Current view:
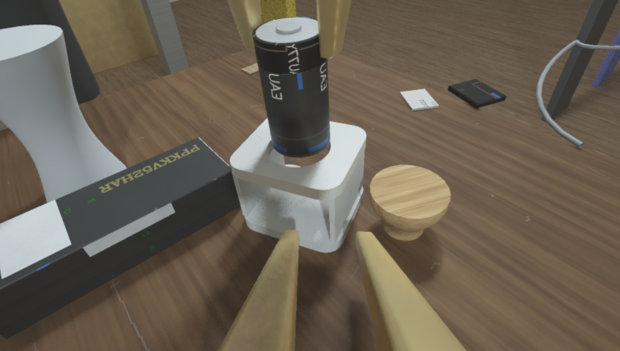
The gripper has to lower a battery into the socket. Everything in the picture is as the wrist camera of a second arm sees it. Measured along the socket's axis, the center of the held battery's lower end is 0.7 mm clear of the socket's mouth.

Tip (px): [301, 139]
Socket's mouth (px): [298, 146]
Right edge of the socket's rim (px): [330, 143]
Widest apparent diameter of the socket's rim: 64 px
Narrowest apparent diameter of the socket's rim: 38 px
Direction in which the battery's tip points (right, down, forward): [0.07, 0.73, 0.68]
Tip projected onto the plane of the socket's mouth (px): [301, 140]
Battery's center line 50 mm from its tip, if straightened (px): [293, 51]

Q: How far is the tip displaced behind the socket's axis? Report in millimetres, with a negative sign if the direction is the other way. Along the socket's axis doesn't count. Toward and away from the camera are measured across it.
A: 5.7

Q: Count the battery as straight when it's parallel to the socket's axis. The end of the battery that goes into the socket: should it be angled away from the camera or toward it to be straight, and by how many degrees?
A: Toward the camera, 2°

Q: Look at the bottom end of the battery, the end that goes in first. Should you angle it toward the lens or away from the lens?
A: toward

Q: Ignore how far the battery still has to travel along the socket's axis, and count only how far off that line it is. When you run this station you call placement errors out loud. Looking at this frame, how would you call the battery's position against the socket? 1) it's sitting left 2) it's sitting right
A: 2
